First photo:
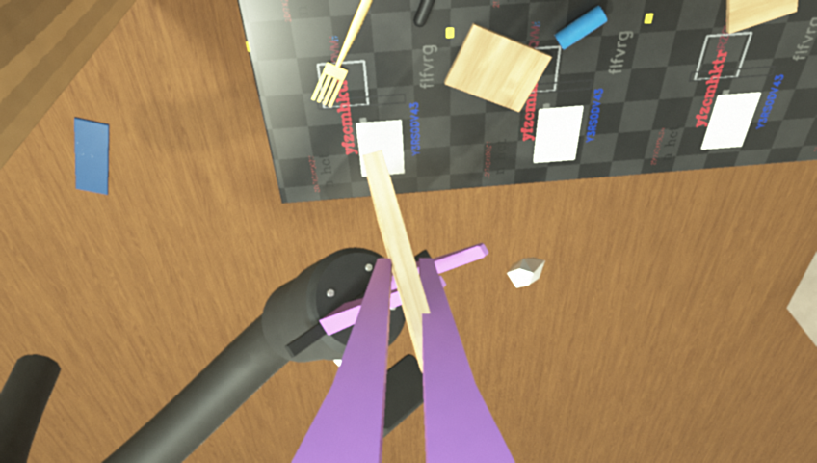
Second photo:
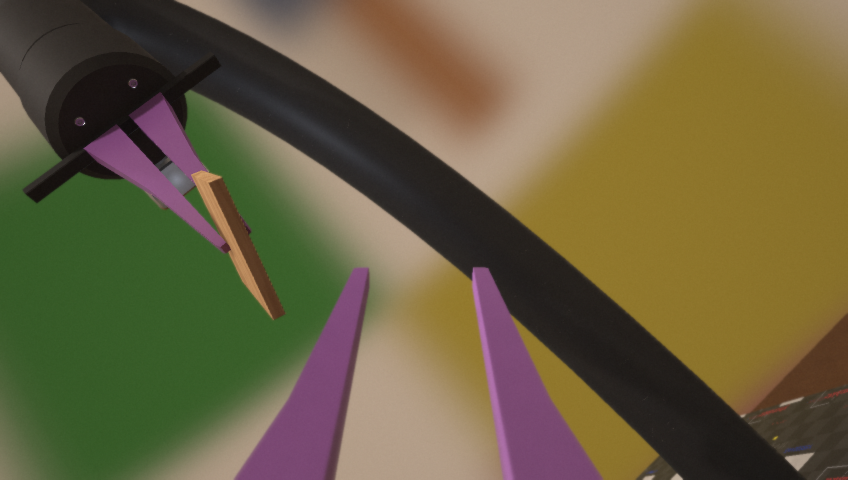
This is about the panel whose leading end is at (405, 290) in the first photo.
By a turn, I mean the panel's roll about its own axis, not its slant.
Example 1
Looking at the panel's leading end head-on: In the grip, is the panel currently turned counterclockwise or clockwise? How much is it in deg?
16.2 degrees clockwise

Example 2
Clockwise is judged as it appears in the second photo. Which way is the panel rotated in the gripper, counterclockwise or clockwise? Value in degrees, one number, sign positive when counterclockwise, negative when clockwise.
-16.2
